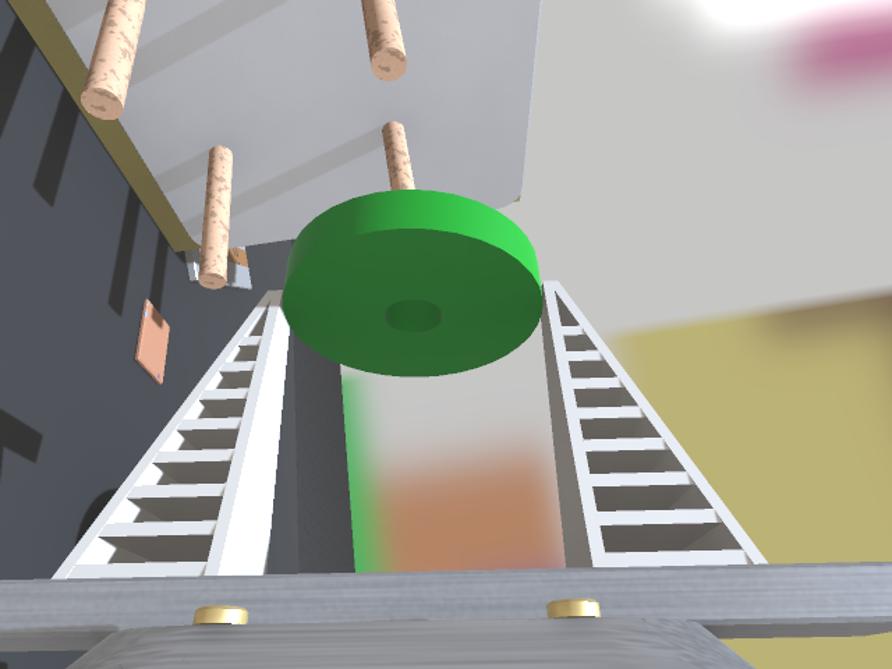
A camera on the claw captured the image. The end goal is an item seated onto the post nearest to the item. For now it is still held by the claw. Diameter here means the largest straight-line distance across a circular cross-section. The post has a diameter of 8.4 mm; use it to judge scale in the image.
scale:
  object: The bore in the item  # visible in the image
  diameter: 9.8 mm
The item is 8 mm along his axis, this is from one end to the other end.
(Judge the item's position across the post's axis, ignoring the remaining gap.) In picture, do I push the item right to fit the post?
Yes
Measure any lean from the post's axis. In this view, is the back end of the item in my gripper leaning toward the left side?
Yes
